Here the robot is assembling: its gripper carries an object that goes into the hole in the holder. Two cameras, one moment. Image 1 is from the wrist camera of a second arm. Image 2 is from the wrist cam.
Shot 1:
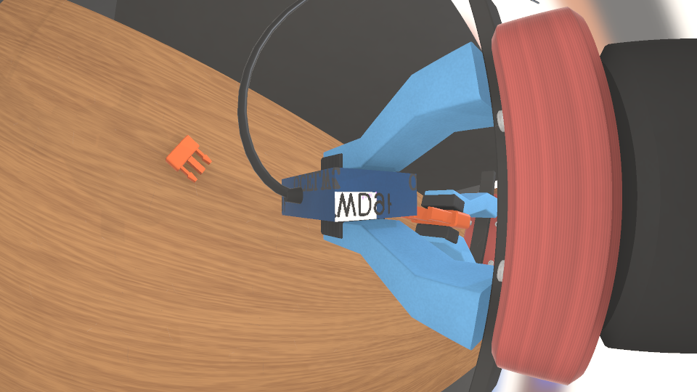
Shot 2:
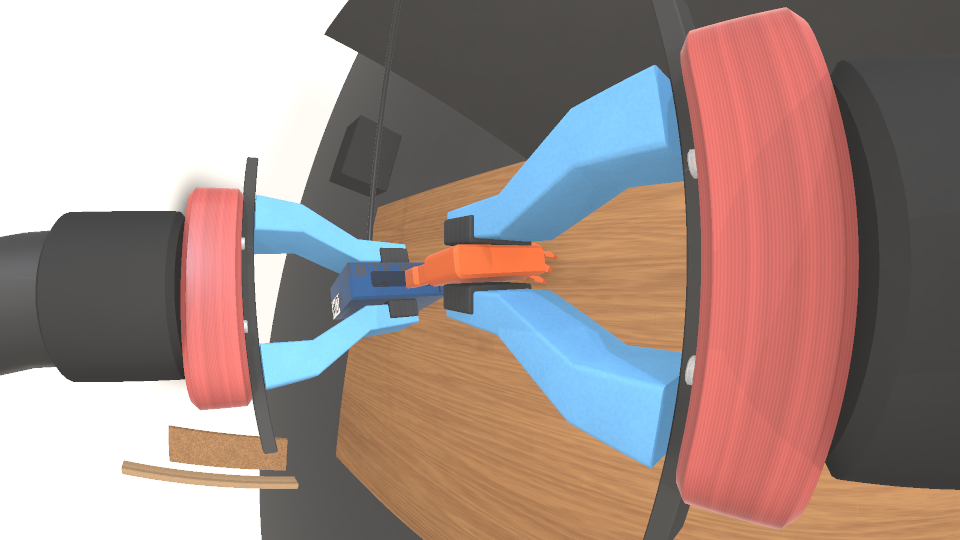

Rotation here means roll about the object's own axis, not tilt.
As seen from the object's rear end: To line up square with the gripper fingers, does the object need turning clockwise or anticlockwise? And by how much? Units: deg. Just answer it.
1.7° clockwise
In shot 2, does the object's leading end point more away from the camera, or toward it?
away
